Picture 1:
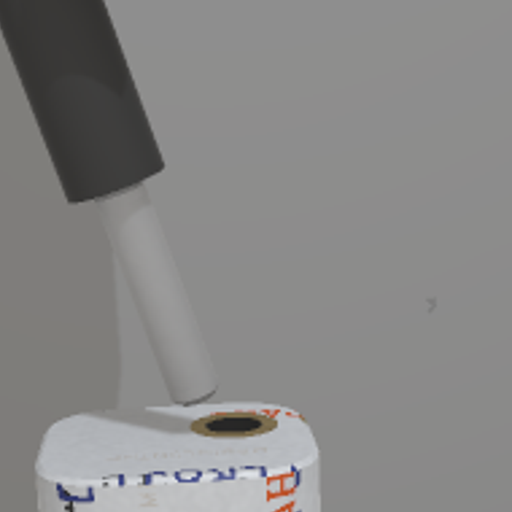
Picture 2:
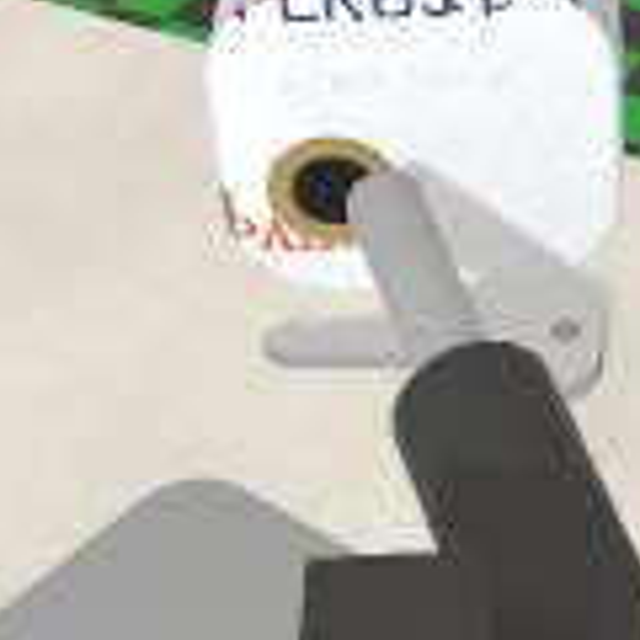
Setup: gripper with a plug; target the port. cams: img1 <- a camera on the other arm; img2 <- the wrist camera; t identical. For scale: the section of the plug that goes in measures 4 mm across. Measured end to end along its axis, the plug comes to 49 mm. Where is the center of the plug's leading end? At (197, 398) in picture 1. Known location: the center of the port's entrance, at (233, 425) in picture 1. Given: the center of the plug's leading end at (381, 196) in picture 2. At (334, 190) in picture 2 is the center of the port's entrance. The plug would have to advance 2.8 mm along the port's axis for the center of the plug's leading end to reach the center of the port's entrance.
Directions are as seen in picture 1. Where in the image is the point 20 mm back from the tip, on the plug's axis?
(107, 159)

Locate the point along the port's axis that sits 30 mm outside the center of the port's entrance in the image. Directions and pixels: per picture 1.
(218, 44)

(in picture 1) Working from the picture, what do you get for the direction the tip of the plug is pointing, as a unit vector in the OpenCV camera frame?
[0.34, 0.91, 0.22]

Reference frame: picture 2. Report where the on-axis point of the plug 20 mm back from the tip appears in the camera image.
(485, 435)

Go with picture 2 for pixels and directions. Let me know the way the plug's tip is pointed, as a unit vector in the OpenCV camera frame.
[-0.34, -0.51, 0.79]

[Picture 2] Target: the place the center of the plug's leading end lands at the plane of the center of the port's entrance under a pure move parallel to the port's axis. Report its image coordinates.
(384, 163)

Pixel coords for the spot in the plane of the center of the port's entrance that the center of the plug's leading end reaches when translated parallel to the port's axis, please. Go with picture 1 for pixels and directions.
(199, 432)

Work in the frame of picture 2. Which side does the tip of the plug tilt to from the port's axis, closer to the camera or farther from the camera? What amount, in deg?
5 deg farther

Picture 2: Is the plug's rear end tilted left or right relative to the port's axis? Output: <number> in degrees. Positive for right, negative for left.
17

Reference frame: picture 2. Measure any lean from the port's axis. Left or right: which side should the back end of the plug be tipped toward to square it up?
Left

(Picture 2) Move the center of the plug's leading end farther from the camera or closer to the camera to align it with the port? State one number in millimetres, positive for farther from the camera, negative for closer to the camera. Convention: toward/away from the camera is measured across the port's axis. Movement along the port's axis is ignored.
2.1

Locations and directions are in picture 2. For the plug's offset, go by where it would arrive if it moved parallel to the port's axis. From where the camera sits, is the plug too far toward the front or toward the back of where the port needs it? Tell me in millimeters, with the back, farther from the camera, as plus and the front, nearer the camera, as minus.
-2.1 mm

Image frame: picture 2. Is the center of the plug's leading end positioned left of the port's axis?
No

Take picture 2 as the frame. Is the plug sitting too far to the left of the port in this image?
No
